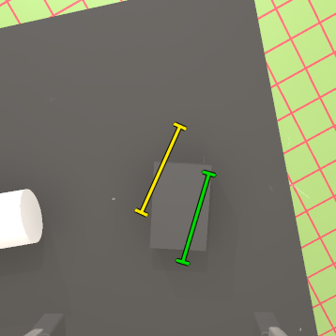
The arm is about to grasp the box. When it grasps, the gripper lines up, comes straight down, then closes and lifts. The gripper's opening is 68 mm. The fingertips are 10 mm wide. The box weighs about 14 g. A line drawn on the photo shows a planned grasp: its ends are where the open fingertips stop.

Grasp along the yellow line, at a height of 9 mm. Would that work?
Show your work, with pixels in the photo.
Open fingertips: (141, 212) and (179, 126)
Way in: clear.
The fingers overlap it by 14 mm from their tips.
They meet a corner or a slope.
That's too steep for friction to hold.
Answer: No.
